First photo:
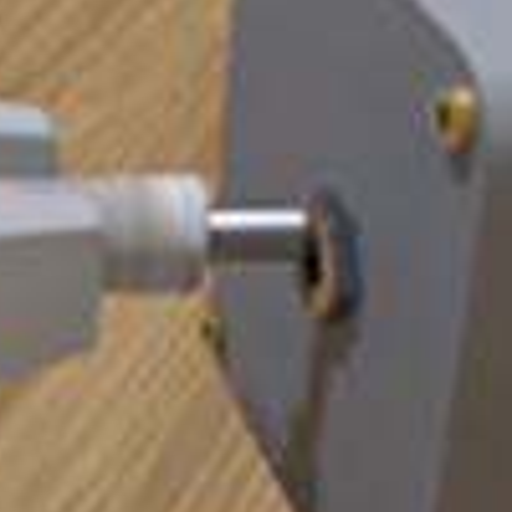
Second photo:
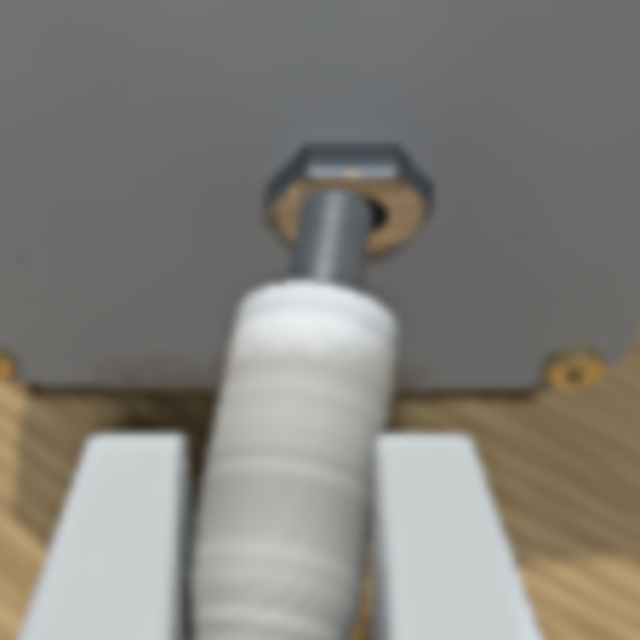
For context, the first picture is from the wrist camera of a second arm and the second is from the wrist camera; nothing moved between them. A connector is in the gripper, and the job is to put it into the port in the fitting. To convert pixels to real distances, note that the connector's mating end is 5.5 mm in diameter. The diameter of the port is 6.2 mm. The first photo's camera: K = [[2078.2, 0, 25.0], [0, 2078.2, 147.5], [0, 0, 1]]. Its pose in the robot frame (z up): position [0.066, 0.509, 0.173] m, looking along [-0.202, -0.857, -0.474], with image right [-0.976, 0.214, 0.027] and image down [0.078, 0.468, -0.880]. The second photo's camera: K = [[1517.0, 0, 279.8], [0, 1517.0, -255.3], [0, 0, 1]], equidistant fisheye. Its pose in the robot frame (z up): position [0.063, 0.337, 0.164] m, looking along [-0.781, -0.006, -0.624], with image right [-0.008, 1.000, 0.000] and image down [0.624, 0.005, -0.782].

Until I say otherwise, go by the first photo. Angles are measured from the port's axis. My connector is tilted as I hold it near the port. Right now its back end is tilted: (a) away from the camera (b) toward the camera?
a
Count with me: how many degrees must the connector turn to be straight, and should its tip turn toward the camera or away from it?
7 degrees, away from the camera.
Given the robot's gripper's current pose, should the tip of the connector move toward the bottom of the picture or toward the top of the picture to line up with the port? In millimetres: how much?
2.7 mm down
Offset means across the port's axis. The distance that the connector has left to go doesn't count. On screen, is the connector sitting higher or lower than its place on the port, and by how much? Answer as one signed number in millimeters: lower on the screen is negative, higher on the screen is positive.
+2.7 mm
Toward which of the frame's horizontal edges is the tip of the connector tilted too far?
Toward the bottom edge
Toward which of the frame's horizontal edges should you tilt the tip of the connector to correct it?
Toward the top edge
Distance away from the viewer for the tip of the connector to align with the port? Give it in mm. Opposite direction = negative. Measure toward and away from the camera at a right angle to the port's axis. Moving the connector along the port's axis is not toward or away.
0.6
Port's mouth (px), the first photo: (312, 260)
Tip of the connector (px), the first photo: (307, 233)
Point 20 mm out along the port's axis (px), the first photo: (119, 278)
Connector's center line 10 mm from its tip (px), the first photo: (208, 234)
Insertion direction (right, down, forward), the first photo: [0.98, -0.08, 0.20]
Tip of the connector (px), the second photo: (338, 202)
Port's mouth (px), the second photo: (349, 216)
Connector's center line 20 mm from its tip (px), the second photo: (299, 434)
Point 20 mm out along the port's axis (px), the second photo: (355, 446)
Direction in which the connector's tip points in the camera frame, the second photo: [0.16, -0.62, 0.77]
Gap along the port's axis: 0.4 mm
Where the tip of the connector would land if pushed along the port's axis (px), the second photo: (338, 197)
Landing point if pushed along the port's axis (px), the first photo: (311, 232)
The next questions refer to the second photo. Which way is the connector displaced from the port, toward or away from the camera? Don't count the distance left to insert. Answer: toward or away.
toward
